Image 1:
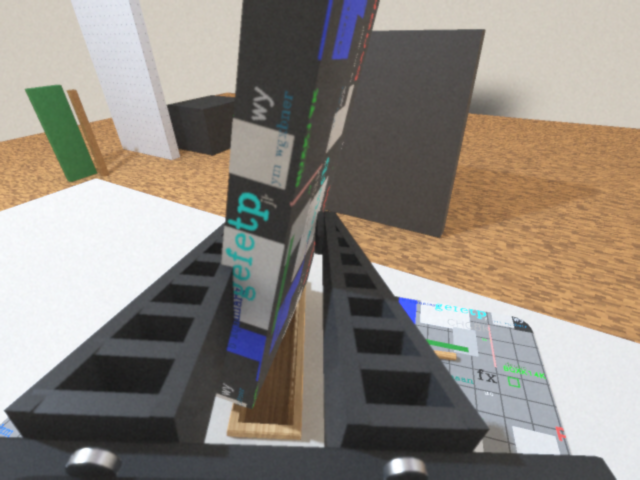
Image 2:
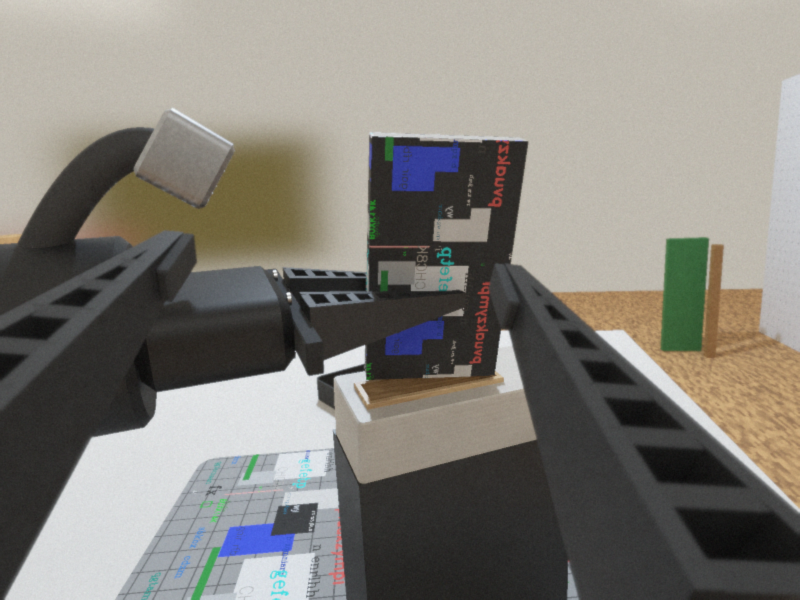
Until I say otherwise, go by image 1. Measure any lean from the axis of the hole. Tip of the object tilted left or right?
Left
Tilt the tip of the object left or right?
Right
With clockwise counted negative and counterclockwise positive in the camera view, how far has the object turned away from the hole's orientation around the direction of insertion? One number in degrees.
-14°
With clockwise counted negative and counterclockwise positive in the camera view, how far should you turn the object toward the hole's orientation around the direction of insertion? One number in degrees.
+14°
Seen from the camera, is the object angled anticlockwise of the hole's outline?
No
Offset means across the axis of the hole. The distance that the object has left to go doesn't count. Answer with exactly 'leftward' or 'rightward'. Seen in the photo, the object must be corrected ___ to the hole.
rightward
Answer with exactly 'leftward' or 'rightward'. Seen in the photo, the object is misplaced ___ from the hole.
leftward
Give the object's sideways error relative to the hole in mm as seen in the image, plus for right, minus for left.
-3 mm
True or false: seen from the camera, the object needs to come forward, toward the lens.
True
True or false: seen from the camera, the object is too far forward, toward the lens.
False
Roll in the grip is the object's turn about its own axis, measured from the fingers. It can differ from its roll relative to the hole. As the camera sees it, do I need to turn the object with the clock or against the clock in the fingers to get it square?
against
